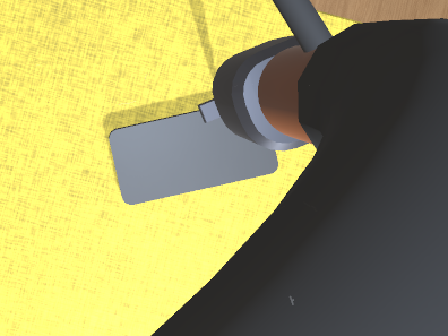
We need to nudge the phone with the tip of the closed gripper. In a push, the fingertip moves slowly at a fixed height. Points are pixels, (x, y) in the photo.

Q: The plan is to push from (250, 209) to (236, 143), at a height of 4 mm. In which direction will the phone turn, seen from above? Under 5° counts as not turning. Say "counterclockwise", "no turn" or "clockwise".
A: counterclockwise
